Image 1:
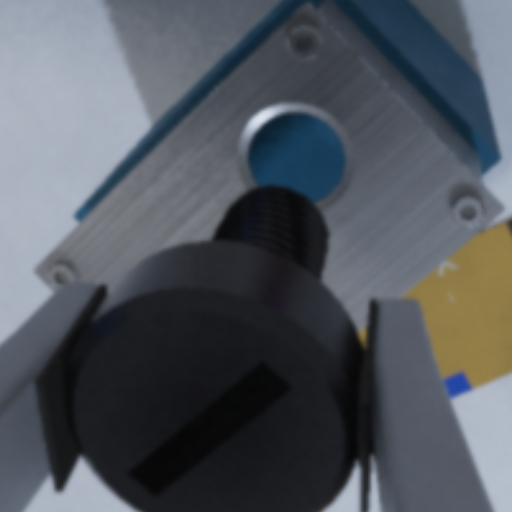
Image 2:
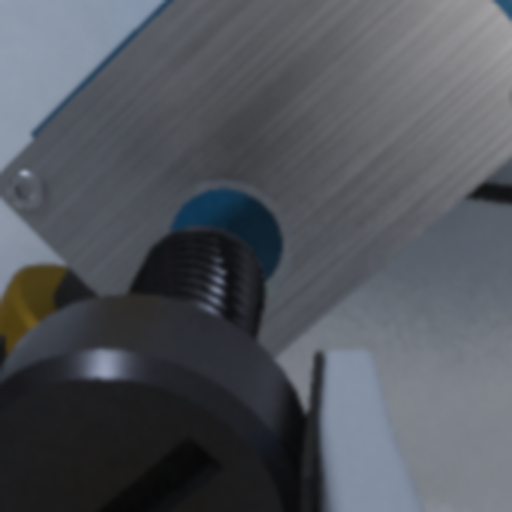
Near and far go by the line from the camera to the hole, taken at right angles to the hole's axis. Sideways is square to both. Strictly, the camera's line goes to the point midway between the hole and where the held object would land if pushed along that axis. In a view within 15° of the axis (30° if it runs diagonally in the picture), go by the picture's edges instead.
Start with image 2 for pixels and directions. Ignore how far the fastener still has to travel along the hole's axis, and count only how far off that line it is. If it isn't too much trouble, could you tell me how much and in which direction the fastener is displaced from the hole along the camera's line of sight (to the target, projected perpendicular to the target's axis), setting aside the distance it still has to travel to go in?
4 mm toward the camera
